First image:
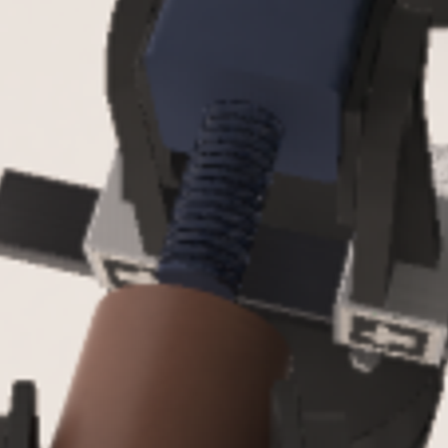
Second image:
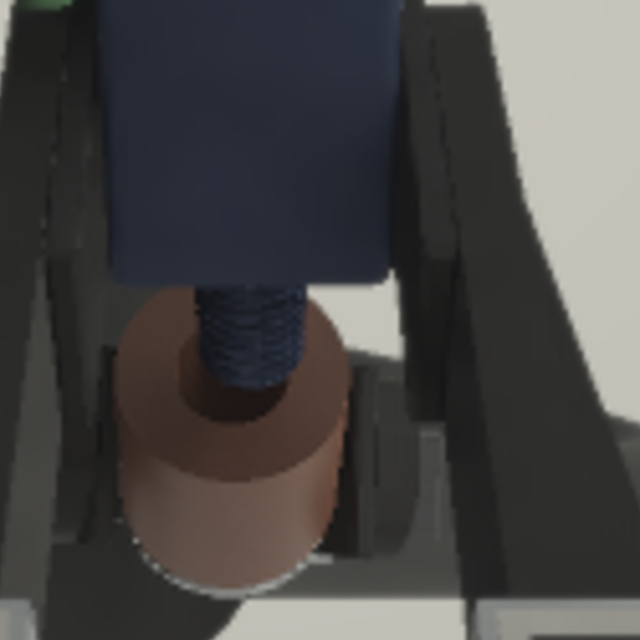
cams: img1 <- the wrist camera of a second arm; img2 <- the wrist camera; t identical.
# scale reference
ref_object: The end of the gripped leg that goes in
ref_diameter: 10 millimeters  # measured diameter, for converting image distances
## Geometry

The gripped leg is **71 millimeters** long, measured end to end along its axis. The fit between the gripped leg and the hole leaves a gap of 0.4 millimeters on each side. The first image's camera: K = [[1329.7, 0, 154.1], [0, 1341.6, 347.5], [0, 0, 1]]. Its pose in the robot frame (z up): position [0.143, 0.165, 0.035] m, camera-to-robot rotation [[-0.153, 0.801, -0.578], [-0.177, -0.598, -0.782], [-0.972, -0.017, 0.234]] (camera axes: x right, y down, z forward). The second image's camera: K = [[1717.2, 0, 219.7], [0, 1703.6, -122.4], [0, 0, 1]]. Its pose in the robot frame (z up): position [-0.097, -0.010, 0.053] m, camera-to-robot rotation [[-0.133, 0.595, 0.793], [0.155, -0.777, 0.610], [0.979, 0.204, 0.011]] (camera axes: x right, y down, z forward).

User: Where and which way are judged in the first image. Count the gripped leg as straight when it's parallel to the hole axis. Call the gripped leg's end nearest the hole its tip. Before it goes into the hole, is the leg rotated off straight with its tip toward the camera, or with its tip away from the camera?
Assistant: It's rotated with its tip away from the camera.
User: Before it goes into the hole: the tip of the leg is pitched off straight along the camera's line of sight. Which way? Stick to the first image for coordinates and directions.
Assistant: Away from the lens
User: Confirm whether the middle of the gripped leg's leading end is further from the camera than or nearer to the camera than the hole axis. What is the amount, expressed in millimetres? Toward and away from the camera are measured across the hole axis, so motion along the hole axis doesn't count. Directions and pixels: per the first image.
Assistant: 1.8 mm further
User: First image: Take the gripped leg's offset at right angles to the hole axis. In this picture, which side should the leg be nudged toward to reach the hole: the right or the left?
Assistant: It should be nudged toward the right.
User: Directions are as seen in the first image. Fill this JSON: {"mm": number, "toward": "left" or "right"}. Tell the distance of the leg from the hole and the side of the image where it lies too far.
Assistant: {"mm": 1.3, "toward": "left"}
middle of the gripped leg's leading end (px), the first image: (195, 287)
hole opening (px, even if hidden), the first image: (192, 339)
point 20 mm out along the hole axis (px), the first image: (236, 188)
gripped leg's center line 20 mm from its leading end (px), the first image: (241, 131)
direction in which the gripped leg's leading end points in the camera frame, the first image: [-0.28, 0.91, -0.30]
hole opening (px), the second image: (232, 371)
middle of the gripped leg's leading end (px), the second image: (251, 346)
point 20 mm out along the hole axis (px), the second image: (236, 252)
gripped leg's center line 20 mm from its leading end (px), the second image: (250, 193)
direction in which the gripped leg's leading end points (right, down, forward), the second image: [0.02, 0.81, 0.59]
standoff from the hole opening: 7.1 mm
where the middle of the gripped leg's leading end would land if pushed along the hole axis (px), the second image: (249, 386)
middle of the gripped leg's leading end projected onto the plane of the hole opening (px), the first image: (179, 343)
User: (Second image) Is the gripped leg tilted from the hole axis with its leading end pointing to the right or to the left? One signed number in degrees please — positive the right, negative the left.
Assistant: 2.0
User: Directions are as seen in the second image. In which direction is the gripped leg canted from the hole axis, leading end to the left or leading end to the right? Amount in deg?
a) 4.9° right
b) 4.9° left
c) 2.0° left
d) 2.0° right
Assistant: d
